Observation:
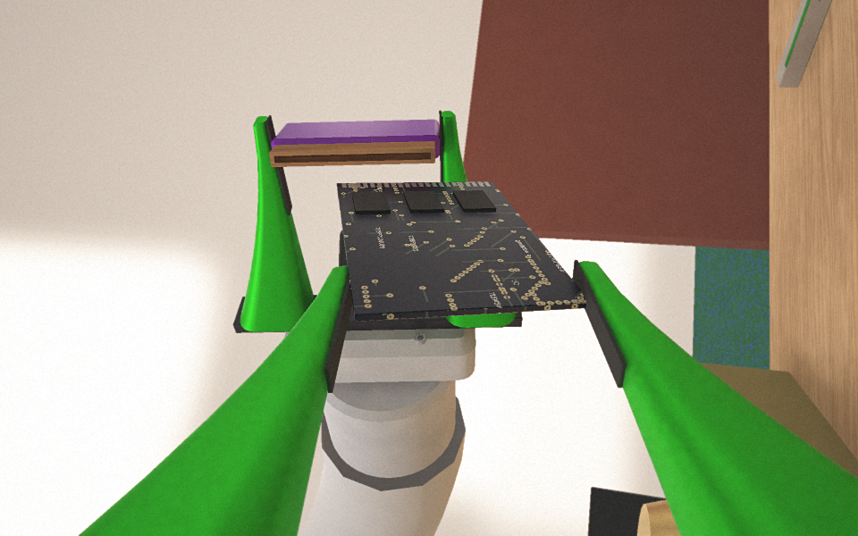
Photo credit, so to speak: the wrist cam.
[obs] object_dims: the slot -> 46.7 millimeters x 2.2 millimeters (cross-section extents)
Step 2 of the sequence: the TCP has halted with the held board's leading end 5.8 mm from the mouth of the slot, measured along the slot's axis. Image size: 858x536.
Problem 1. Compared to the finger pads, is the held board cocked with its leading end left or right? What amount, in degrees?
Left, 11°

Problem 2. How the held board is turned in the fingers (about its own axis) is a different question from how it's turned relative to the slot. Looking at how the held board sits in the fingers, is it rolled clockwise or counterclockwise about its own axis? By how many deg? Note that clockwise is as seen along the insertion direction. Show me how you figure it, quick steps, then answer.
Across its leading end, its midline runs from [338, 185] to [490, 183]
Square in the fingers, that would run from [338, 191] to [490, 177]
So it's rolled about 5° clockwise
Final answer: Clockwise, 5°

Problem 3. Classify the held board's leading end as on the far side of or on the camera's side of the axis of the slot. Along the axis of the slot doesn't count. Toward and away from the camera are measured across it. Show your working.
Leading end at [416, 184], slot at [352, 157]
Gap along the axis ≈ 5.8 mm
Pushed straight in, it lands at [416, 177]
Its miss has a component of 4.8 px away from the camera
Scale that way ≈ 3.18 px/mm
Offset = 4.8 / 3.18 = 1.5 mm
Final answer: Far side

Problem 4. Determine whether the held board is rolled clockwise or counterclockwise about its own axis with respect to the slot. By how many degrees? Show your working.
Across its leading end, its midline runs from [338, 185] to [490, 183]
Matched to the slot, that would run from [338, 191] to [490, 177]
So it's rolled about 5° clockwise
Final answer: Clockwise, 5°

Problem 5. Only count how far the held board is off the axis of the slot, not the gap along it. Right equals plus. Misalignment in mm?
19.9 mm

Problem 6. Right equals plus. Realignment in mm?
-19.9 mm

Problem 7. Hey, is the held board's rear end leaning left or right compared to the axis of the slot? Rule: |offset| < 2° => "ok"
Right

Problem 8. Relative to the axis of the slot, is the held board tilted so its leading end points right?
No

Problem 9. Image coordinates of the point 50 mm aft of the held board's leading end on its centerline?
[454, 264]

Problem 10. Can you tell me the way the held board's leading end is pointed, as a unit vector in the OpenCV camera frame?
[-0.19, -0.47, 0.86]

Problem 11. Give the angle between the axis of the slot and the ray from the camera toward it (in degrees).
20°

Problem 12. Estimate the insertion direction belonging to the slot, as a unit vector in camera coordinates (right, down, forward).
[0.00, -0.49, 0.87]
